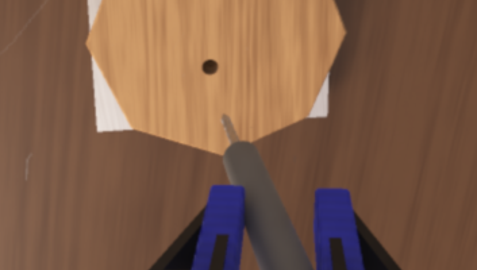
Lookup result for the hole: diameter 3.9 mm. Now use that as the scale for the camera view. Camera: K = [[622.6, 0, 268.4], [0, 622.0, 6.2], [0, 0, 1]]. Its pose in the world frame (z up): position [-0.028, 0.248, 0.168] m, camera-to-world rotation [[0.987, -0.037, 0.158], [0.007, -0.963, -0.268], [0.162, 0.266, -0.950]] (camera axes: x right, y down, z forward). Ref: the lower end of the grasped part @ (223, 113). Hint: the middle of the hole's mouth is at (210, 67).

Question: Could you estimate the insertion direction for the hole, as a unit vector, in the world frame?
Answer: [0.00, 0.00, -1.00]

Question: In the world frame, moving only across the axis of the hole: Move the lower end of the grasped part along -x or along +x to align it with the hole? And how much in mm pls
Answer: -x, 2.1 mm

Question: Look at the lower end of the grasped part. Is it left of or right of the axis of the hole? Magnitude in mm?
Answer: Right, 0.8 mm

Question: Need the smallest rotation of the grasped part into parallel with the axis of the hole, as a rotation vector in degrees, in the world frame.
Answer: [2, -4, 0]

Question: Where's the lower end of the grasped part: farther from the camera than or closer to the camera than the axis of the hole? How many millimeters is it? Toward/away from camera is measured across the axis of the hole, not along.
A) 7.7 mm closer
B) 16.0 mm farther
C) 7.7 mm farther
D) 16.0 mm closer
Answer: C

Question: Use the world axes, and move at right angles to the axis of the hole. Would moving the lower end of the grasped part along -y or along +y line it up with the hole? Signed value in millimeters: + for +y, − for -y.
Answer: 7.5

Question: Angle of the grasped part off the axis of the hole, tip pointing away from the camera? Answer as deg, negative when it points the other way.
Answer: 1.0

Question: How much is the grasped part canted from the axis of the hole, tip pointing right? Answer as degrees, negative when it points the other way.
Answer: -4.1

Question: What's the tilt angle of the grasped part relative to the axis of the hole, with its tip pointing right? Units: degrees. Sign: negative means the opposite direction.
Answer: -4.1

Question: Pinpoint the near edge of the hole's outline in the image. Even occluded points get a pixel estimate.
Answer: (208, 59)

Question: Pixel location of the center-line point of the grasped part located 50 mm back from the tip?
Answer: (277, 247)

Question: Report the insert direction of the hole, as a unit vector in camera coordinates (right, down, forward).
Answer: [-0.16, -0.27, 0.95]

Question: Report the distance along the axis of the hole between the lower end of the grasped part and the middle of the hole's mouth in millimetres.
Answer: 10.0 mm

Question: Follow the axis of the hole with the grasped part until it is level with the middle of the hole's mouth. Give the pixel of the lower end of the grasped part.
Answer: (219, 95)
